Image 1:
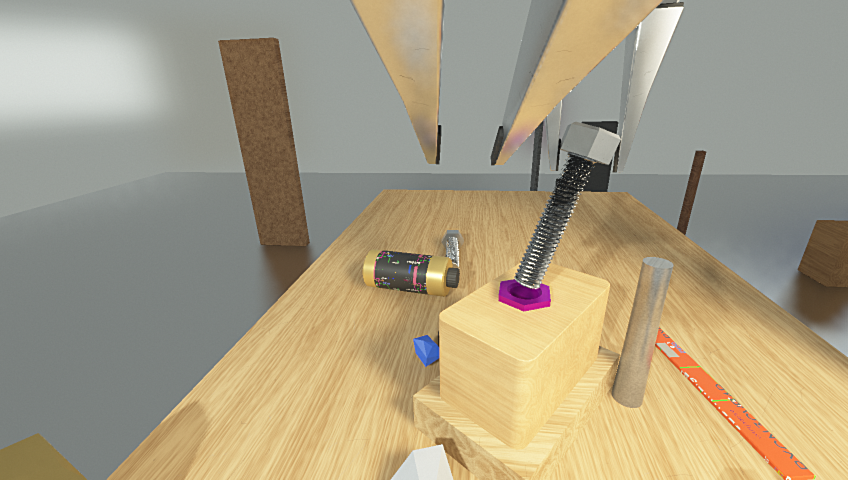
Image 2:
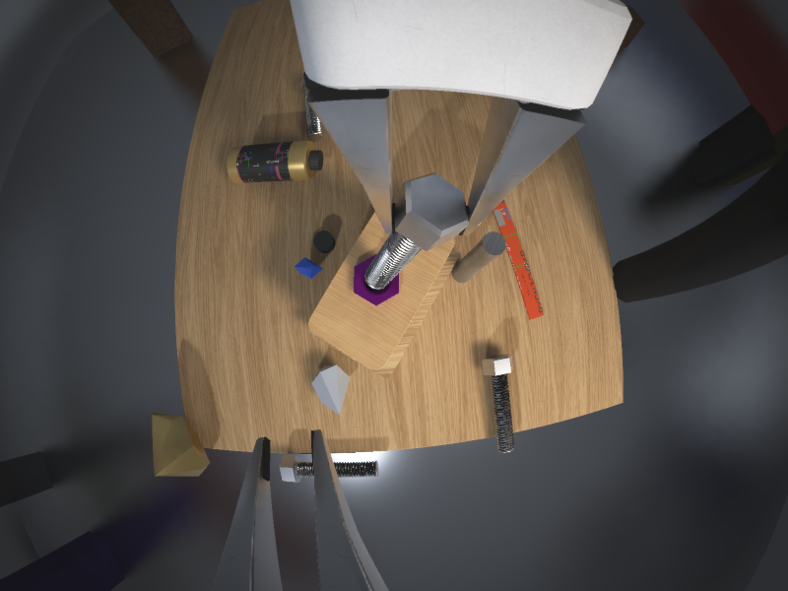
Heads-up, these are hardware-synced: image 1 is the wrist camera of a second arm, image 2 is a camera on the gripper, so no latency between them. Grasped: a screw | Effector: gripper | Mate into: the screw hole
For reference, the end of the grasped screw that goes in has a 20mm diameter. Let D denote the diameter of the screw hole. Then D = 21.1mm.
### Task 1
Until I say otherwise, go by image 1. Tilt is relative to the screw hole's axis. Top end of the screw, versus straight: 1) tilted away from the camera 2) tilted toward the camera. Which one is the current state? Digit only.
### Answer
1
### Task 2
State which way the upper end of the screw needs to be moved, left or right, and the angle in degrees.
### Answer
Left, 17 degrees
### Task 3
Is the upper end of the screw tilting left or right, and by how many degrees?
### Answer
Right, 17 degrees
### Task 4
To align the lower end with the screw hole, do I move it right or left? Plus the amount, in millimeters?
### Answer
Left, 0.8 mm
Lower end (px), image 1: [526, 282]
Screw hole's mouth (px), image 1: [524, 290]
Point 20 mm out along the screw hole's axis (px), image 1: [526, 266]
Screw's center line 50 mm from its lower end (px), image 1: [554, 219]
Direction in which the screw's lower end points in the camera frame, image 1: [-0.31, 0.91, 0.29]
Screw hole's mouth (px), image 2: [376, 279]
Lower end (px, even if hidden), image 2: [376, 277]
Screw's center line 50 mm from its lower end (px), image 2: [396, 252]
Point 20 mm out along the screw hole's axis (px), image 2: [374, 274]
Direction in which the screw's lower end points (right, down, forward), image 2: [-0.30, 0.26, 0.92]
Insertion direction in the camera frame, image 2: [0.01, 0.11, 0.99]
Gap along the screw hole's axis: 6.2 mm
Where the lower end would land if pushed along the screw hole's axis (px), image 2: [377, 278]
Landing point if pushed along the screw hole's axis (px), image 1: [525, 290]
